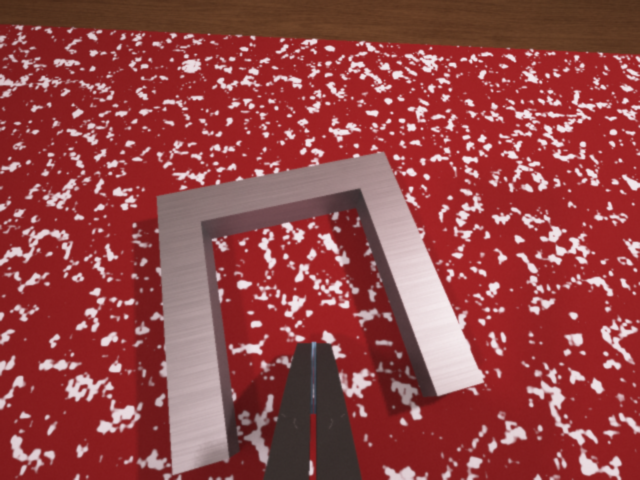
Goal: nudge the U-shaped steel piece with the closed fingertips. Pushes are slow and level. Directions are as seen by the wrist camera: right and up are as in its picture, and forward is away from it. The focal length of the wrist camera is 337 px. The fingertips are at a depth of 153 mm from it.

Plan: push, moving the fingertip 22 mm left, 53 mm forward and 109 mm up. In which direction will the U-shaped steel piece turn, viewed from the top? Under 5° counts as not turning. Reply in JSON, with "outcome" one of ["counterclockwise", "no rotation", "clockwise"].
{"outcome": "no rotation"}

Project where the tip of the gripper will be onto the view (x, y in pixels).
(279, 141)

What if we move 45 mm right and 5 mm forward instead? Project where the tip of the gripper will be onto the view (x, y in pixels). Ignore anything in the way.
(410, 343)

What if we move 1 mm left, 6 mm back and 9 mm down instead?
(311, 371)

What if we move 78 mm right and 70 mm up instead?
(486, 191)
